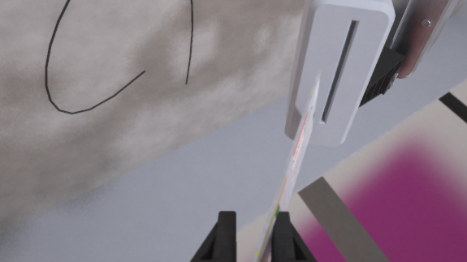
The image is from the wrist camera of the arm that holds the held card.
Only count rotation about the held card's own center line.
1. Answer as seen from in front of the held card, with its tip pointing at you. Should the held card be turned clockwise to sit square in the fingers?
no
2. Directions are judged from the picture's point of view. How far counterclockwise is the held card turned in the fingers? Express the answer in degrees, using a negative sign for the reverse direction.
+5.4
